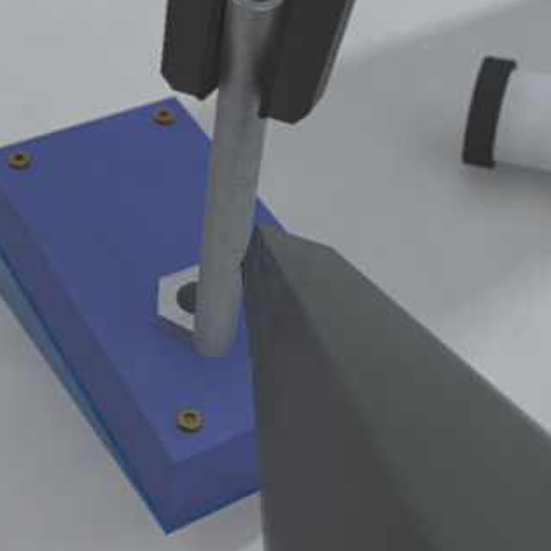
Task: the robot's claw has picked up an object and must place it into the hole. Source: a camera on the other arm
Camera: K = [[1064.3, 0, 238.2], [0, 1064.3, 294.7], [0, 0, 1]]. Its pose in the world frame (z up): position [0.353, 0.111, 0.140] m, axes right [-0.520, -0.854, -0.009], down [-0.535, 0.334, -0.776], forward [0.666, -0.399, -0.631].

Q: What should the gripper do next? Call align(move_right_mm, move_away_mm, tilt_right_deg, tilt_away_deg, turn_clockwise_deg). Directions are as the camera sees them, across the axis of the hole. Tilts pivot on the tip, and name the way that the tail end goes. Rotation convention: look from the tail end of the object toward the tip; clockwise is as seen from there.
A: align(-3.1, 13.0, 0, 0, 0)

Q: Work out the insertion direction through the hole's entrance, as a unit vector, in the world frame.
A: [0.20, 0.00, -0.98]

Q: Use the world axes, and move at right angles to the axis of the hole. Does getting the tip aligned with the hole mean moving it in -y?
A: yes

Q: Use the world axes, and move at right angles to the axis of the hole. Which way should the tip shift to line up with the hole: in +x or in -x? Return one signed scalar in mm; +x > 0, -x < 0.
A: 12

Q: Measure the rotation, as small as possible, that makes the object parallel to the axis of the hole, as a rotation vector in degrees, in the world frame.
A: [0, 0, 0]

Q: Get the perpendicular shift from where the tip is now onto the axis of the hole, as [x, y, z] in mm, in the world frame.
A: [12.2, -4.9, 2.5]

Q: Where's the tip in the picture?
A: (213, 340)

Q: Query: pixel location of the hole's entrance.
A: (198, 298)

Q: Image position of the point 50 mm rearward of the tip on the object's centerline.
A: (246, 76)

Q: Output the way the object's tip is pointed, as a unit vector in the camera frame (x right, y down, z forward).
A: [-0.10, 0.65, 0.75]

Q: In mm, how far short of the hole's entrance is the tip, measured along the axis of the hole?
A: 6 mm

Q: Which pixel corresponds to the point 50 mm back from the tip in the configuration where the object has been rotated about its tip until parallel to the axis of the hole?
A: (246, 76)

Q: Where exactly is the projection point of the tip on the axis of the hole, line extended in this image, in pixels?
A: (200, 274)

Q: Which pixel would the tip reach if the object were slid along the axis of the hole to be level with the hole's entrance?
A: (210, 362)
